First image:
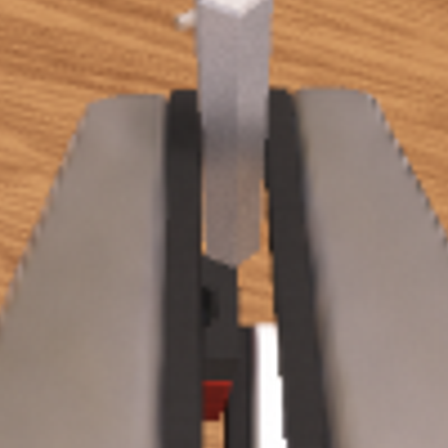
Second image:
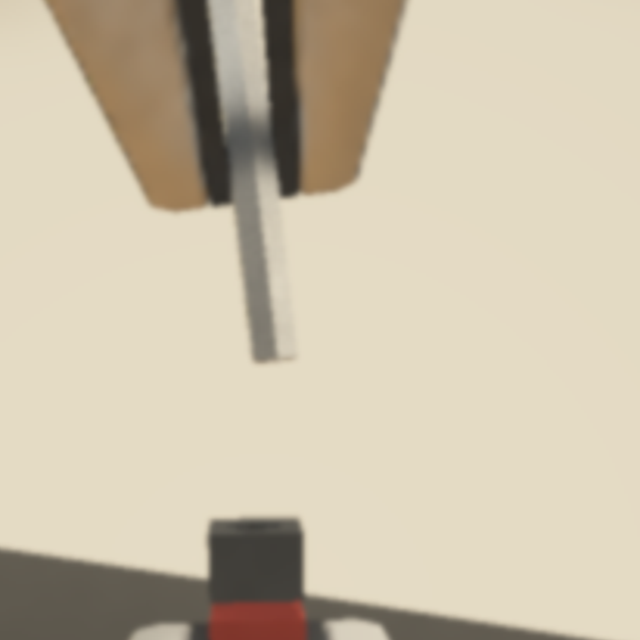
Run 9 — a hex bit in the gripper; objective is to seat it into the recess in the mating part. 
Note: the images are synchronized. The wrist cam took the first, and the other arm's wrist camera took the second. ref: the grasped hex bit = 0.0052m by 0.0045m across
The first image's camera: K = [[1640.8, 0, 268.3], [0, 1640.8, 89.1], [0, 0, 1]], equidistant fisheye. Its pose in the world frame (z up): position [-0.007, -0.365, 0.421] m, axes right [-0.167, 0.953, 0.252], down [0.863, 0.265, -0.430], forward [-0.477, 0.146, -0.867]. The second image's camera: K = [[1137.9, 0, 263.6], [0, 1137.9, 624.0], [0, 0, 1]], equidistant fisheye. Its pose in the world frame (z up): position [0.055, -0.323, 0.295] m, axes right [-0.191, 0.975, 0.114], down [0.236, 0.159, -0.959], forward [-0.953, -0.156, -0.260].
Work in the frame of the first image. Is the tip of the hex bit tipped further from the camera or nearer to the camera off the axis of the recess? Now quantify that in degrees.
3.8 deg further
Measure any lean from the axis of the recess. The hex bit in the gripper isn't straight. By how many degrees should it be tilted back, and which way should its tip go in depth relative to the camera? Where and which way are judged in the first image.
3.8°, tip toward the camera
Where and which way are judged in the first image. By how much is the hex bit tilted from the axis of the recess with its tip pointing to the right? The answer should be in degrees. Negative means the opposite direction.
4.8
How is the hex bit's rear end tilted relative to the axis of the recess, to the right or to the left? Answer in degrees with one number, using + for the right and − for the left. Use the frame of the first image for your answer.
-4.8
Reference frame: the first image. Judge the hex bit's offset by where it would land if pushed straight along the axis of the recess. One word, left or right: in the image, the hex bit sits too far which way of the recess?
right
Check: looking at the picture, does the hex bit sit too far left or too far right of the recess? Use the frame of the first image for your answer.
Too far right
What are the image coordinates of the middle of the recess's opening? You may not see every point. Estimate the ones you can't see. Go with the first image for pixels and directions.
[187, 303]
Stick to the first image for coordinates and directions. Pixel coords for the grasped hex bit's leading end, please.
[231, 240]
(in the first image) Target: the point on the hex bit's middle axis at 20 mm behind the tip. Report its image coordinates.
[231, 152]
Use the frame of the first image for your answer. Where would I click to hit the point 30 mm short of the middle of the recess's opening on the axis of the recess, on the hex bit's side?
[215, 176]
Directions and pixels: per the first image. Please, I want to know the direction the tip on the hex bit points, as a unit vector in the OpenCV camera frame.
[-0.02, 0.42, 0.91]
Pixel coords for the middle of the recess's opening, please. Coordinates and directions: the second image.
[255, 525]
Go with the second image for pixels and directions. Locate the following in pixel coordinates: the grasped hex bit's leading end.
[274, 360]
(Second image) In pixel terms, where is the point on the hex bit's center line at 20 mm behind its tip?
[252, 172]
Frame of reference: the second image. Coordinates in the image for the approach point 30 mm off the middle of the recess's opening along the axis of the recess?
[248, 243]
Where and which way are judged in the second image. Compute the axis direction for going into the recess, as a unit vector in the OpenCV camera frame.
[0.02, 0.97, 0.24]
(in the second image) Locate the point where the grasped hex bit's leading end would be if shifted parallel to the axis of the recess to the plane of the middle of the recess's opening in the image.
[278, 525]
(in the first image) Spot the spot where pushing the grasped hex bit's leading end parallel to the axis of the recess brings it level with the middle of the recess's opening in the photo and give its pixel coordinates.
[213, 308]
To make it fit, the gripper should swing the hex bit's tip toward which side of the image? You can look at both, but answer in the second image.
Left
